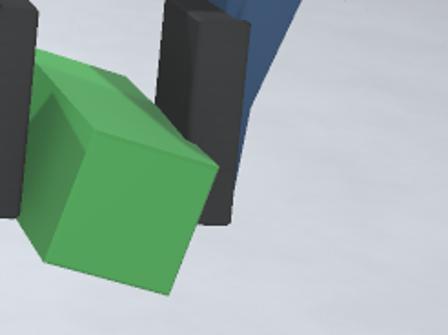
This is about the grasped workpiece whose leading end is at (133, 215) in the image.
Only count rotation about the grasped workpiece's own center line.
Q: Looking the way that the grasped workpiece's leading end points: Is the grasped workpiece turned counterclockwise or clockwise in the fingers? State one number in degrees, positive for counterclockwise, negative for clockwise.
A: 15

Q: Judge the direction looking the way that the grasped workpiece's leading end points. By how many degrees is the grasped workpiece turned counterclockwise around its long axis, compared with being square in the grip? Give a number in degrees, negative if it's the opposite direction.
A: 15
